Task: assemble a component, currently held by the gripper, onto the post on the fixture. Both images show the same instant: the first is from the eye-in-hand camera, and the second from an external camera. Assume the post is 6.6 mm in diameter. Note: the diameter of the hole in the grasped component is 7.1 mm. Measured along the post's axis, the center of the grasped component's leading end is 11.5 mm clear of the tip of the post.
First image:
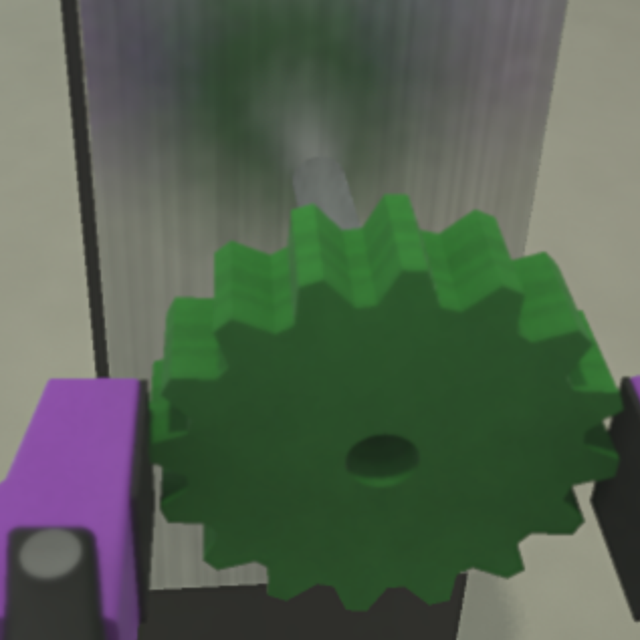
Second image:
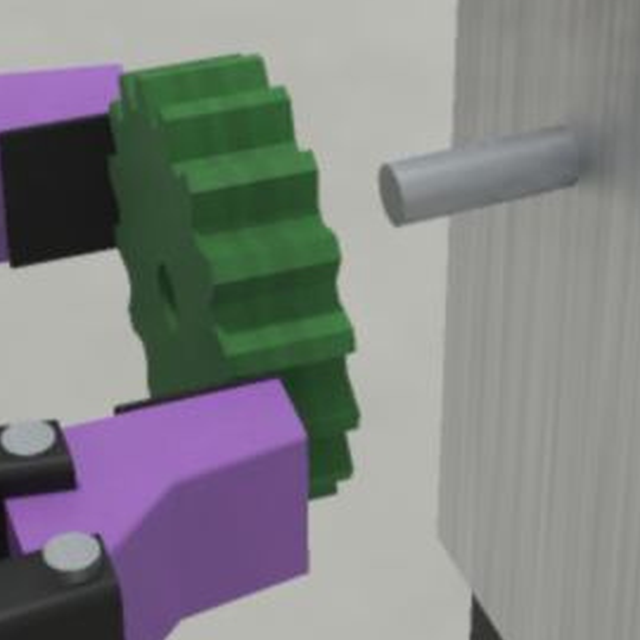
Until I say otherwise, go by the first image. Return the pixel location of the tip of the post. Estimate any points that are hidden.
(342, 268)

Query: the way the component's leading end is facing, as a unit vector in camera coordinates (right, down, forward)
[0.01, -0.56, 0.83]

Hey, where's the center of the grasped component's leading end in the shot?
(368, 376)

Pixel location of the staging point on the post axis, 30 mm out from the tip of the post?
(395, 466)

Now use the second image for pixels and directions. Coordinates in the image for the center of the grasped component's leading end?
(286, 273)

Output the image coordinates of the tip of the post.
(391, 195)

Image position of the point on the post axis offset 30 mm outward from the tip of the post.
(99, 262)

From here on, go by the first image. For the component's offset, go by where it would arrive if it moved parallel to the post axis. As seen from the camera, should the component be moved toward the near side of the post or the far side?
near

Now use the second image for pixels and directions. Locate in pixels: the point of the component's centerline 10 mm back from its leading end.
(188, 293)

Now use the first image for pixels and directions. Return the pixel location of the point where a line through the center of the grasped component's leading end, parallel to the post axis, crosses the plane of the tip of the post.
(350, 309)

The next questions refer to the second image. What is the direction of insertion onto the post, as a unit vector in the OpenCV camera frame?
[0.88, -0.21, 0.43]

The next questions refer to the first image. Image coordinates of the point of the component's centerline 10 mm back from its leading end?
(379, 445)

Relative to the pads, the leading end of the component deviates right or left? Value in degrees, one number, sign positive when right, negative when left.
0.0

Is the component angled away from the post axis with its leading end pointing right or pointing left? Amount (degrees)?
3.6° right

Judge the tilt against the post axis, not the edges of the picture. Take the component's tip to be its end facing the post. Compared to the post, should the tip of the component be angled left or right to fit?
Left.

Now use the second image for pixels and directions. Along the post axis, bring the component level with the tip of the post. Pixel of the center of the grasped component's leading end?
(394, 248)
